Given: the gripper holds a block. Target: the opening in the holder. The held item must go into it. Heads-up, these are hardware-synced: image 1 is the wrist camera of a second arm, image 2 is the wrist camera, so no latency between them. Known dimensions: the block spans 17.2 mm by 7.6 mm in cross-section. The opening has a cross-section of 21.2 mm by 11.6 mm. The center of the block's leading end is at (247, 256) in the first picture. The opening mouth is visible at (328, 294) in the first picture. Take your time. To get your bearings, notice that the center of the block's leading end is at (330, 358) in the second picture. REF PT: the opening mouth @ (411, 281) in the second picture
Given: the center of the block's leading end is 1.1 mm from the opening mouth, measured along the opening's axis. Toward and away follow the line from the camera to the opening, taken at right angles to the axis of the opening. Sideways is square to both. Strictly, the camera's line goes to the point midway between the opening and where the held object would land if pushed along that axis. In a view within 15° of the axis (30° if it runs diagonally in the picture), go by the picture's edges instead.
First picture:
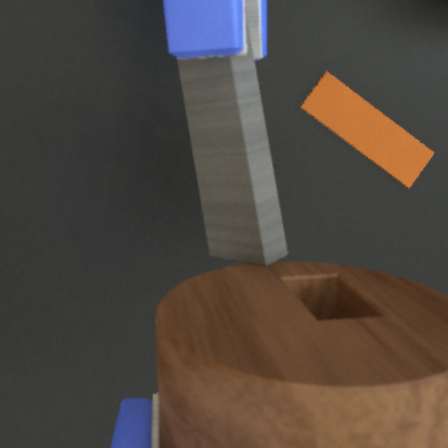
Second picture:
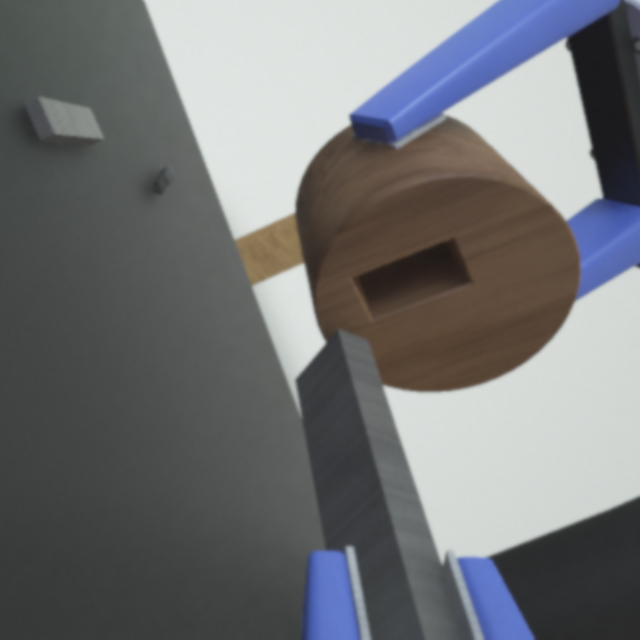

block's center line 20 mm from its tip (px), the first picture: (233, 170)
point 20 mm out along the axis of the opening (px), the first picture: (323, 187)
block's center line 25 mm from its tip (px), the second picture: (356, 463)
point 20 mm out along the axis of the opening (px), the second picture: (441, 346)
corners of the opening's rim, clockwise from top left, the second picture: (352, 279), (452, 239), (471, 284), (372, 320)
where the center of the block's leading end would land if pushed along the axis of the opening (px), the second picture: (329, 355)
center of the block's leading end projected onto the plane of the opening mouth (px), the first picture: (248, 261)
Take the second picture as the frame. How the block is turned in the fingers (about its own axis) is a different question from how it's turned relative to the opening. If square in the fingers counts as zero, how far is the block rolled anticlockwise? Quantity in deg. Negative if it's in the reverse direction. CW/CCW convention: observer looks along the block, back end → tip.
-27
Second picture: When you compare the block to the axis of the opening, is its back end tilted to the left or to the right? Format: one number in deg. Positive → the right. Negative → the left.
1
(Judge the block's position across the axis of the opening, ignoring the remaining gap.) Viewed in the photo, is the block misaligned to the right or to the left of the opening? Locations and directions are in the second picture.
Left
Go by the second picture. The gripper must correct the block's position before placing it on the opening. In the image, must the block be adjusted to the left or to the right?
To the right
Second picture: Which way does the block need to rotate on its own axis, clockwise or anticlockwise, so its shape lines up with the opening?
clockwise
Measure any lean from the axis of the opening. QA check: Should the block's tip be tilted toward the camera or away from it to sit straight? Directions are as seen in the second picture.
The tip should be tilted 7° away from the camera.
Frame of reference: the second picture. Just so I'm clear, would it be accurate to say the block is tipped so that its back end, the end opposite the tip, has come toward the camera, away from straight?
No
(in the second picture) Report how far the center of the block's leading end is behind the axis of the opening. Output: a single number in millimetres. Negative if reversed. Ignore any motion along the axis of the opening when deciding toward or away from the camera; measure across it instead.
12.9
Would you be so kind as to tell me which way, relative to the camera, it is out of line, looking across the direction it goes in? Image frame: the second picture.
Away from the camera
